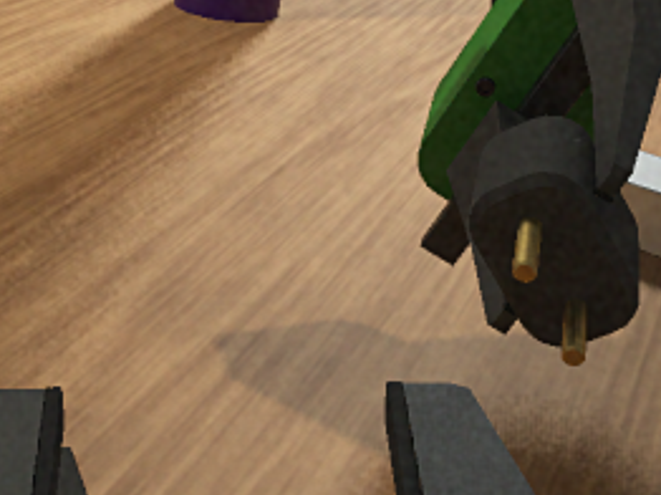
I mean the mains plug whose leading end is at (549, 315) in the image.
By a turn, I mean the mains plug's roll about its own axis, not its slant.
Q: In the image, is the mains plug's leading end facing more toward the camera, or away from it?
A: Toward
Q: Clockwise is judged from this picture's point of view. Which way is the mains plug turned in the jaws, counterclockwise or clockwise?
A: Clockwise
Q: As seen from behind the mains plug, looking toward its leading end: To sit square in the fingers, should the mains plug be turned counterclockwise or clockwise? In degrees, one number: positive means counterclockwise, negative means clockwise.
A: -30
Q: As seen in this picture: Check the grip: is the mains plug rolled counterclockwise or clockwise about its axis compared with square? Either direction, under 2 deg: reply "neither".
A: Clockwise
